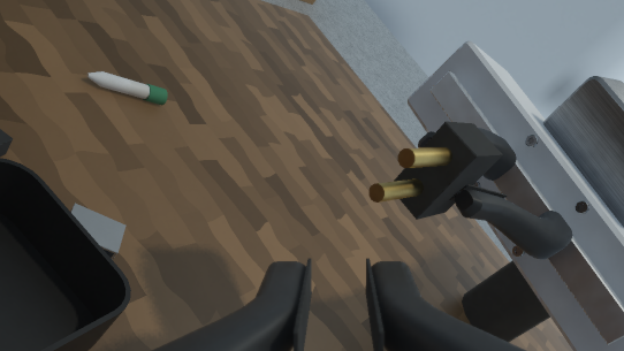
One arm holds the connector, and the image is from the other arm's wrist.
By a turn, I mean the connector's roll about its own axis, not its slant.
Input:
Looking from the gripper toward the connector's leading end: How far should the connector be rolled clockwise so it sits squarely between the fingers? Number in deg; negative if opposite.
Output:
-5
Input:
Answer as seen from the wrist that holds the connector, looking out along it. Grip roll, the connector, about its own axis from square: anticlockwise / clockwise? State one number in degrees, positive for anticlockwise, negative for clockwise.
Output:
-5
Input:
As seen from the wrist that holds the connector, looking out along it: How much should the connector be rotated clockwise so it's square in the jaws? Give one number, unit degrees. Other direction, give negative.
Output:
-5
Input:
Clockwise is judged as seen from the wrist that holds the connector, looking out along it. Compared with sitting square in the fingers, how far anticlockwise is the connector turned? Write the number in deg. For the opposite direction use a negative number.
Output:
-5
